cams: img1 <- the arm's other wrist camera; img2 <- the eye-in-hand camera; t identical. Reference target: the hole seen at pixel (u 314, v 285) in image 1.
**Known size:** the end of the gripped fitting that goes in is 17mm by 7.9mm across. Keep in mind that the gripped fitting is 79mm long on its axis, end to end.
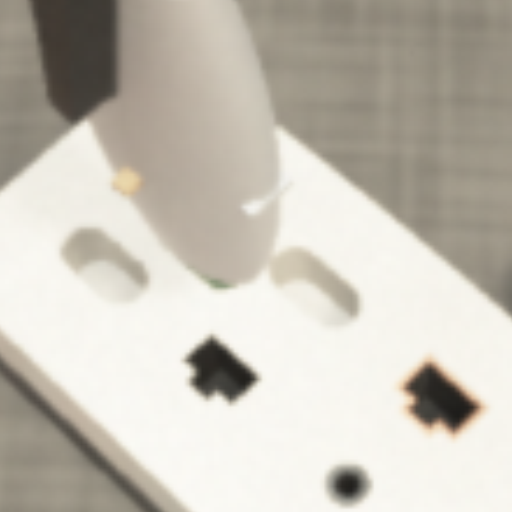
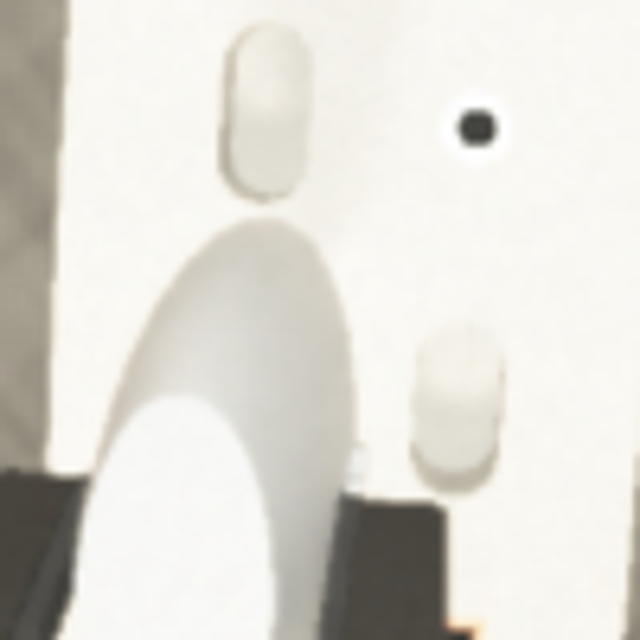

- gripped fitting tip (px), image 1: (208, 272)
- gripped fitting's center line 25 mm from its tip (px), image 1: (189, 187)
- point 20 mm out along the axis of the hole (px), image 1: (309, 225)
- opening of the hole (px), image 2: (457, 410)
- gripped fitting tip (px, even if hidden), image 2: (292, 367)
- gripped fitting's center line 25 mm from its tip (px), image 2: (266, 419)
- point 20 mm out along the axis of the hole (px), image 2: (457, 451)
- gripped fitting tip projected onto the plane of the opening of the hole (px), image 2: (307, 338)
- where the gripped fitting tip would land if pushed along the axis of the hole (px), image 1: (220, 322)

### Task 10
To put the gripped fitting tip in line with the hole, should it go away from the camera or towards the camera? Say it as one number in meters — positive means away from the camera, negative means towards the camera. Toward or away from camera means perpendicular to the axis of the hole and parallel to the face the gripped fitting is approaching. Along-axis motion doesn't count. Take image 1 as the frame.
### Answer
0.0044

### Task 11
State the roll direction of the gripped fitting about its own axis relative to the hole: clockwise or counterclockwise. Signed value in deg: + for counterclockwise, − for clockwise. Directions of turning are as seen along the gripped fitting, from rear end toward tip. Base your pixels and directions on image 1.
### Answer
0.0
